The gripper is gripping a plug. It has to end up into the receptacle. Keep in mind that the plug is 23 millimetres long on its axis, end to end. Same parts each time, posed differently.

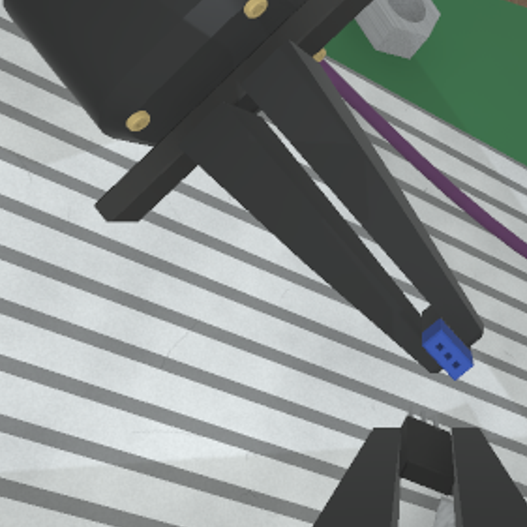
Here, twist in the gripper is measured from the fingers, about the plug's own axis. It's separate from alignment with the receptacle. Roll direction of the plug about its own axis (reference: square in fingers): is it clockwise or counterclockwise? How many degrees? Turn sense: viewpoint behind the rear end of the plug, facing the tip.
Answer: 25 degrees clockwise
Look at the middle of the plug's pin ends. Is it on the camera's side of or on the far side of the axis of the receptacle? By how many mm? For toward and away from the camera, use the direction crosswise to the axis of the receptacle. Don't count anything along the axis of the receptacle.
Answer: 7 mm to the far side
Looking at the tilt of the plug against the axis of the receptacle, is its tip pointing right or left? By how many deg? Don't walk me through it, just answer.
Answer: 2 degrees left
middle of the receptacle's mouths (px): [448, 356]

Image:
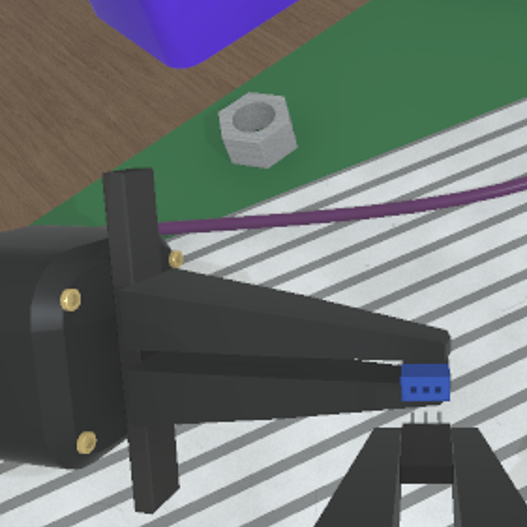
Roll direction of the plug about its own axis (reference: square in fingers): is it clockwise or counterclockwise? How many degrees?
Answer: 0 degrees
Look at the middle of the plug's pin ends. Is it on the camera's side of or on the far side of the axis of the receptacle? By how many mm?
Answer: 0 mm
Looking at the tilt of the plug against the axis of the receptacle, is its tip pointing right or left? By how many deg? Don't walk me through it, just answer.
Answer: 0 degrees
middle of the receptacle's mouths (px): [425, 389]

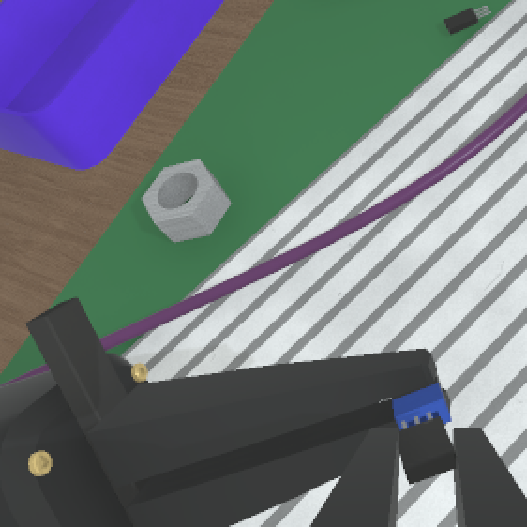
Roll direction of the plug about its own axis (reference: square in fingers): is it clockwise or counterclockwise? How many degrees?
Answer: 18 degrees counterclockwise
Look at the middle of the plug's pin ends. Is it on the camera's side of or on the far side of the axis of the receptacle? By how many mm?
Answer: 2 mm to the camera's side
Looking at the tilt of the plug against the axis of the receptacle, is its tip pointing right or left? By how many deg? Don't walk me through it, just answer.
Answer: 2 degrees left
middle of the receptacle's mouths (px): [423, 420]

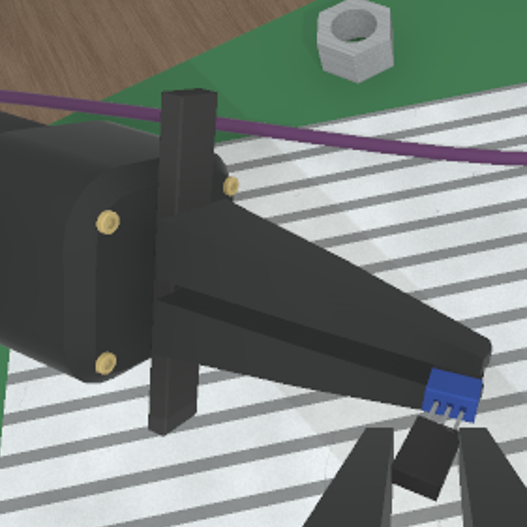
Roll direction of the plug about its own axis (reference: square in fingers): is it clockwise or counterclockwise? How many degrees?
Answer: 14 degrees clockwise
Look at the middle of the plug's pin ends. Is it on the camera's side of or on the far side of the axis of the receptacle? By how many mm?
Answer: 0 mm
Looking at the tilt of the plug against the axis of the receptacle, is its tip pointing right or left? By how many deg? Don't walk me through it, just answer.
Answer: 7 degrees right
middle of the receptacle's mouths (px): [449, 406]

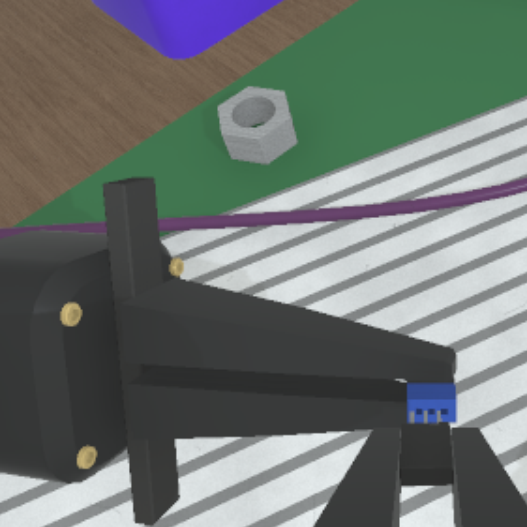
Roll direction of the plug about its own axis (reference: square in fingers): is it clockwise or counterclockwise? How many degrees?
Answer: 2 degrees counterclockwise
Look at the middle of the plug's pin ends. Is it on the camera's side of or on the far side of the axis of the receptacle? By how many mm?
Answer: 4 mm to the camera's side
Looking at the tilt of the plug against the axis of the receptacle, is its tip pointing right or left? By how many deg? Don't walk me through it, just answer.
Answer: 0 degrees
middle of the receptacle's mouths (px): [431, 411]
